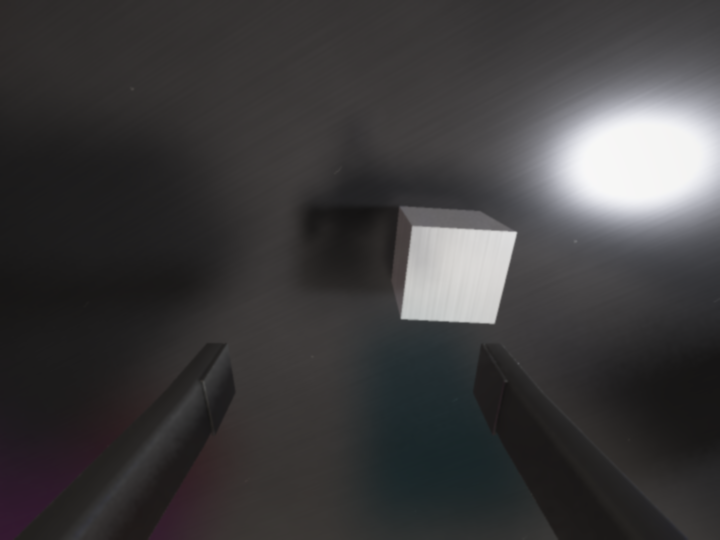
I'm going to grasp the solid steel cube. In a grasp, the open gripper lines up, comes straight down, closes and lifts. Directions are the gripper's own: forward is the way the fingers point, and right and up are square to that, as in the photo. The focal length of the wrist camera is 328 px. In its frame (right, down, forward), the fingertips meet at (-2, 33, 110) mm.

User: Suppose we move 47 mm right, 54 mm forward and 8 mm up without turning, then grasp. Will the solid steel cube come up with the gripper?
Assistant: Yes

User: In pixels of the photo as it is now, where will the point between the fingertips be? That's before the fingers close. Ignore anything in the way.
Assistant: (452, 282)

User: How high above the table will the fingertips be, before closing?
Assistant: 43 mm
